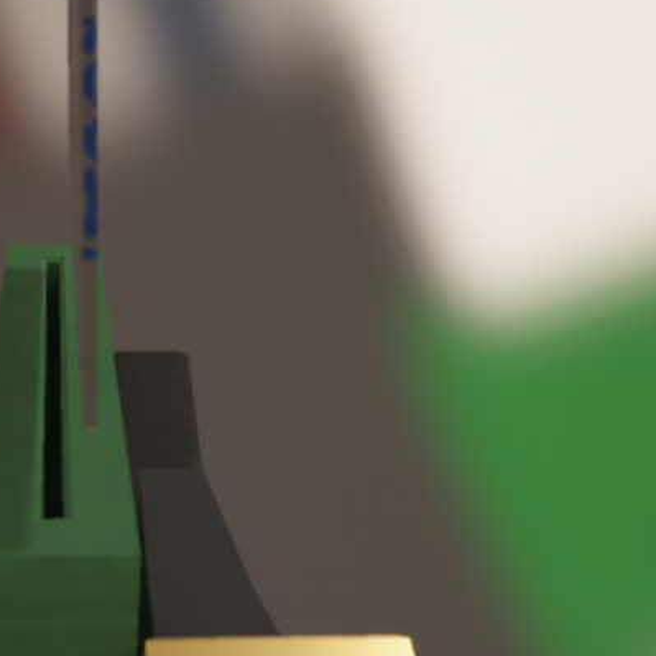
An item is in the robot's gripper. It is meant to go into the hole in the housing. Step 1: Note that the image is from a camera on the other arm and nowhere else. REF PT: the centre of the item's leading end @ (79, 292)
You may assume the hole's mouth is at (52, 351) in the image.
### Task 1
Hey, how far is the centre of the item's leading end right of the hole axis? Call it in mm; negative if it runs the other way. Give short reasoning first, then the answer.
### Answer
Tip at (79, 292), hole at (52, 351)
Gap along the axis ≈ 7.0 mm
Pushed straight in, it lands at (78, 369)
Its miss has a component of 25.9 px right
Scale that way ≈ 11.3 px/mm
Offset = 25.9 / 11.3 = 2.3 mm
So: 2.3

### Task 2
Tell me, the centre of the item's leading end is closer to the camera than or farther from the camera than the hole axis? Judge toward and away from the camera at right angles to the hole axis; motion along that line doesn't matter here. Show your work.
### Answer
Tip at (79, 292), hole at (52, 351)
Gap along the axis ≈ 7.0 mm
Pushed straight in, it lands at (78, 369)
Its miss has a component of 17.8 px closer to the camera
Scale that way ≈ 4.54 px/mm
Offset = 17.8 / 4.54 = 3.9 mm
So: closer

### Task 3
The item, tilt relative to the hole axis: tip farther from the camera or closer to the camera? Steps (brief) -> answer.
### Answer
Tip at (79, 292)
20 mm back along its center line: (77, 43)
If it were straight, that would be at (82, 44)
The difference has a component of 1.3 px farther from the camera
At about 1.54 px/mm, that's 1.3 / 1.54 = 0.8 mm
Its back end leans asin(0.8 / 20) = 2° that way, so its tip points closer to the camera
So: closer
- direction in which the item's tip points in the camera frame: [0.00, 0.93, 0.37]
